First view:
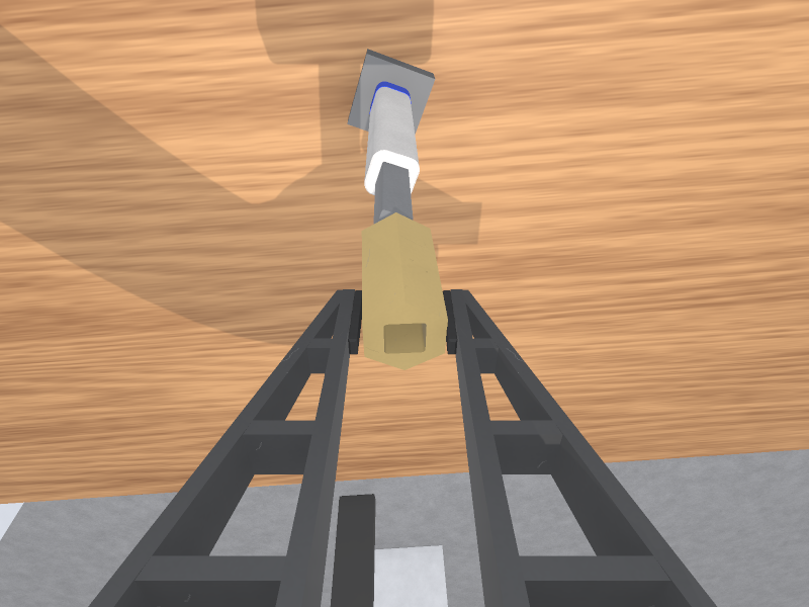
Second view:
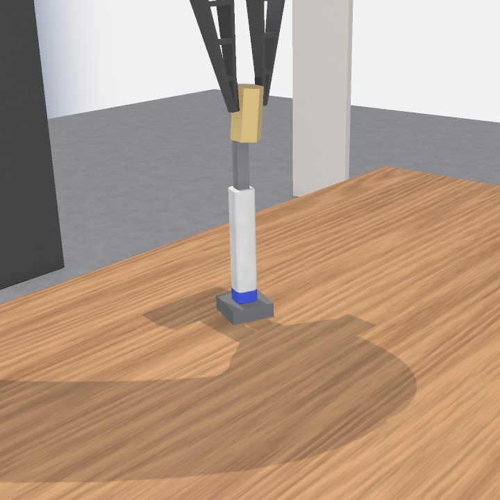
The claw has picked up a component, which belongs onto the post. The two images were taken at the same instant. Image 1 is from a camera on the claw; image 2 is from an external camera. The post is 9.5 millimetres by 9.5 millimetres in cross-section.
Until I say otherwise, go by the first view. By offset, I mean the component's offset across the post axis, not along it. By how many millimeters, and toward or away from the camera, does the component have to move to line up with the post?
5 mm toward the camera.
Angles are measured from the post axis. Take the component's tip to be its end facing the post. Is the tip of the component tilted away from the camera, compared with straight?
No
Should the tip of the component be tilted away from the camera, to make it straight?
Yes
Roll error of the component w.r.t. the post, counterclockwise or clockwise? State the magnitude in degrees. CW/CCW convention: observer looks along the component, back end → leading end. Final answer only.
counterclockwise, 19.3°
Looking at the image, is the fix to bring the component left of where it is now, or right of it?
The fix is to bring it left.
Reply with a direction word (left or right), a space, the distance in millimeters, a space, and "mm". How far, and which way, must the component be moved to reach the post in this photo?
left 1 mm
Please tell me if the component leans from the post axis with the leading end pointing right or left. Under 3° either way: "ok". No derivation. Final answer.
ok
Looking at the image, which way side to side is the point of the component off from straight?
Left
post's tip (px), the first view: (392, 228)
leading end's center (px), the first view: (396, 245)
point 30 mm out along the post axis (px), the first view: (394, 289)
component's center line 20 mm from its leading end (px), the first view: (400, 289)
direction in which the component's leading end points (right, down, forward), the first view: [-0.06, -0.66, 0.75]
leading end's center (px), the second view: (245, 139)
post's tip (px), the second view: (240, 140)
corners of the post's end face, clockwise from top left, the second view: (231, 140), (243, 138), (248, 141), (236, 142)
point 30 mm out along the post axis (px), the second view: (239, 99)
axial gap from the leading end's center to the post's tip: 1 mm
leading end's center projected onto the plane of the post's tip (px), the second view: (245, 141)
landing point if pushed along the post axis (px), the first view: (396, 242)
